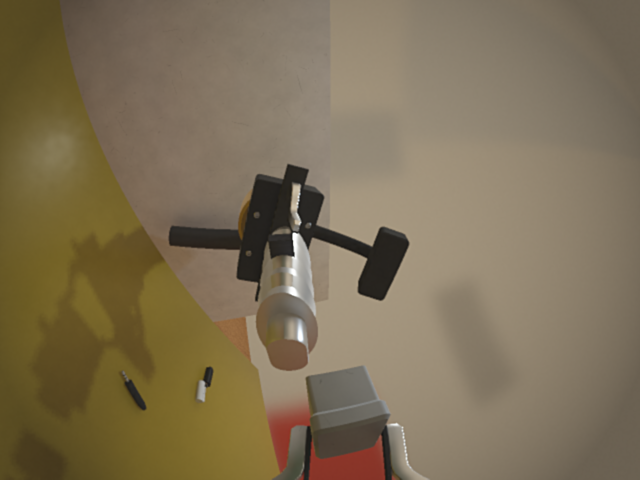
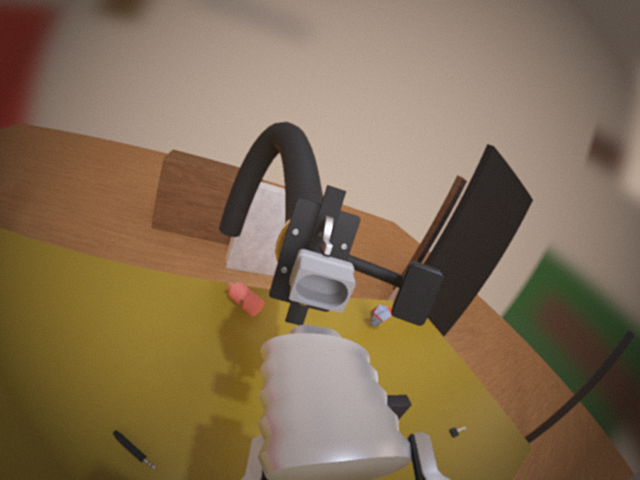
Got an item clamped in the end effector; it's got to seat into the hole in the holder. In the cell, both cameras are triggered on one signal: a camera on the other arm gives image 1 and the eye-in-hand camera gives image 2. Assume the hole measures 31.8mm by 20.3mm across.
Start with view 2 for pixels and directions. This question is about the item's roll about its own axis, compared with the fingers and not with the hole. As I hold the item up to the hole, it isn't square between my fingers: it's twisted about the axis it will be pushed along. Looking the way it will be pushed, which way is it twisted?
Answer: Clockwise
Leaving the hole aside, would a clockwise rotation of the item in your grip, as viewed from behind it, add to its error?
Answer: Yes
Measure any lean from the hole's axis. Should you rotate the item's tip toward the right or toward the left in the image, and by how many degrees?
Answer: Toward the right, 7°
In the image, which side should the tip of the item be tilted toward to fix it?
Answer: Right
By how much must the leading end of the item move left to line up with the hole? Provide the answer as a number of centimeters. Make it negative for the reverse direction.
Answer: -0.56
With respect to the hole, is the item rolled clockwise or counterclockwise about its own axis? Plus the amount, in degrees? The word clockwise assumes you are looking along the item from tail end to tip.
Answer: Clockwise, 1°
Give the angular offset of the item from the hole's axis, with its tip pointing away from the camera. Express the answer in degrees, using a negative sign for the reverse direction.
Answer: 4
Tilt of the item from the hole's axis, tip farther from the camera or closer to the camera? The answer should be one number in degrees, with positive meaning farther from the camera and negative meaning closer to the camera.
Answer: 4
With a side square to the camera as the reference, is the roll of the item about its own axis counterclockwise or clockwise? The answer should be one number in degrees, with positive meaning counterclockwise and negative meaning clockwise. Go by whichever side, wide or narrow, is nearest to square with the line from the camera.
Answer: -27
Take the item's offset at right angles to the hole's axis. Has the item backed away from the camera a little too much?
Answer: Yes
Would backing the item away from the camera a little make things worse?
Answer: Yes
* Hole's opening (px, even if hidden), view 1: (335, 392)
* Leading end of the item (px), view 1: (288, 356)
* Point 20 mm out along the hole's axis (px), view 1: (325, 357)
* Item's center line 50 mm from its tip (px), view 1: (287, 286)
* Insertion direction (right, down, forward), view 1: [0.20, 0.43, -0.88]
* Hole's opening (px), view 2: (322, 291)
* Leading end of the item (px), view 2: (313, 339)
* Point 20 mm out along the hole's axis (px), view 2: (323, 312)
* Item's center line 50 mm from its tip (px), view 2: (330, 414)
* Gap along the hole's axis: 2.37 cm
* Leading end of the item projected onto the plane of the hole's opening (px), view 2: (313, 313)
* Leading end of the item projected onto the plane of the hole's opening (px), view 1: (294, 399)
